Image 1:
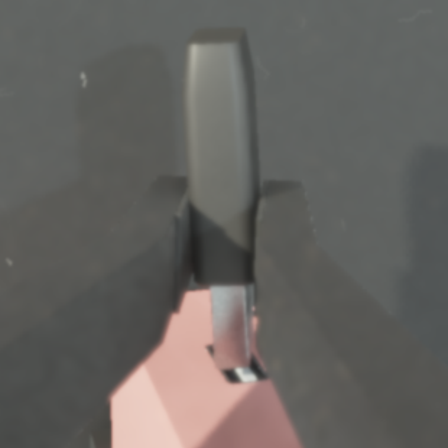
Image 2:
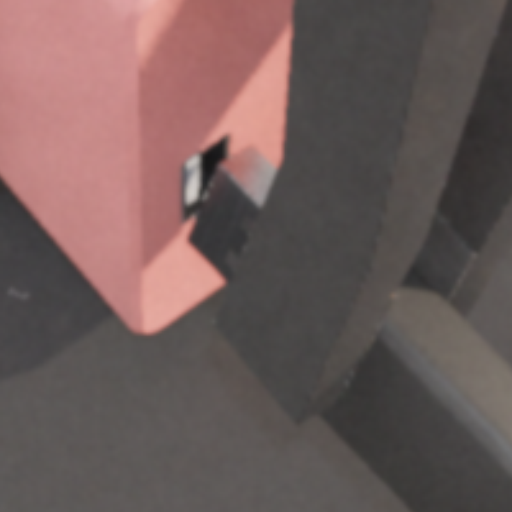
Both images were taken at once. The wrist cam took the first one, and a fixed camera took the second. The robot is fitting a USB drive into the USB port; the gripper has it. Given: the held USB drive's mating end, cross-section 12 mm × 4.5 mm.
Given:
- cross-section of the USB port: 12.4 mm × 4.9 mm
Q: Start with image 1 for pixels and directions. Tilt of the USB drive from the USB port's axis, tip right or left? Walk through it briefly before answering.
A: Tip at x=235, y=349
30 mm back along its center line: x=222, y=131
If it were straight, that would be at x=236, y=131
The difference has a component of 14.0 px left
At about 7.71 px/mm, that's 14.0 / 7.71 = 1.8 mm
Its tail end leans asin(1.8 / 30) = 3° that way, so its tip points right
Answer: right

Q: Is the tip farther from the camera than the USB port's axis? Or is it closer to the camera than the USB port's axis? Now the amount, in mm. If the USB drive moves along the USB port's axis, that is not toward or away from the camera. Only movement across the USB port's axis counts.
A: 0.0 mm

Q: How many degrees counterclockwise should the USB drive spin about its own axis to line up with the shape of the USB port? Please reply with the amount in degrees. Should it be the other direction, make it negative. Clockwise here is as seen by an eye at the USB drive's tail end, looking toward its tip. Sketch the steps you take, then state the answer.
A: Across its tip, its midline runs from x=218, y=350 to x=252, y=349
Matched to the USB port, that would run from x=219, y=352 to x=251, y=347
So it's rolled about 20° clockwise
Answer: 20
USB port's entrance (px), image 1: x=236, y=362
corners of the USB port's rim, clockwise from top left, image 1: x=207, y=346, x=241, y=341, x=267, y=379, x=231, y=383
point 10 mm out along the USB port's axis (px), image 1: x=236, y=290
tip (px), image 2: x=217, y=191
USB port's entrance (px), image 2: x=205, y=179
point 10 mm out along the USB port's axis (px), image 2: x=273, y=256
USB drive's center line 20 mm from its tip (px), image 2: x=364, y=341
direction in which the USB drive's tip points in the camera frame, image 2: [-0.67, -0.69, 0.25]
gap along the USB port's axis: 1.7 mm
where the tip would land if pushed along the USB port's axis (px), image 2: x=206, y=178
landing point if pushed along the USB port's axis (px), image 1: x=235, y=361
